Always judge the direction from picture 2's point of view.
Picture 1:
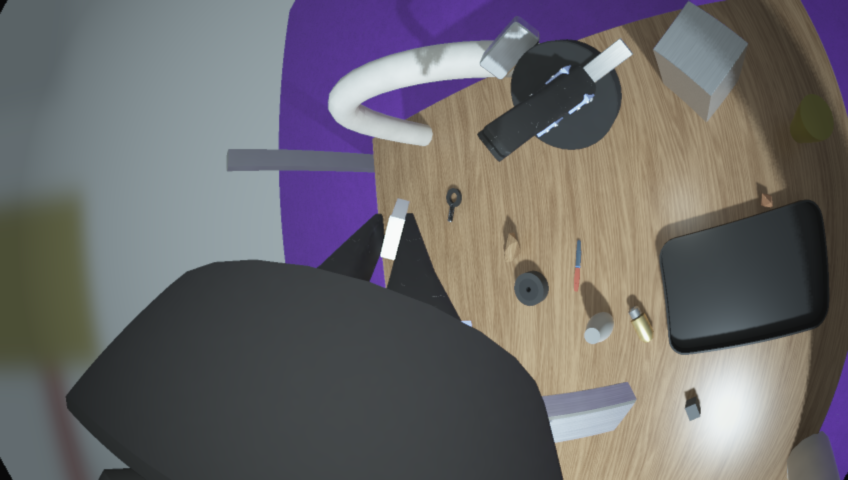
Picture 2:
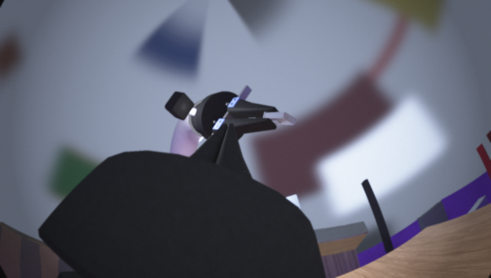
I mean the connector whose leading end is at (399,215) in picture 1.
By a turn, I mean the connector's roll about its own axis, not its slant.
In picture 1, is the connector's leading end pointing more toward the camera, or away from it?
Away
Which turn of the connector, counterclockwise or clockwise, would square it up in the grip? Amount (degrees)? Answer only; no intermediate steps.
Clockwise, 17°
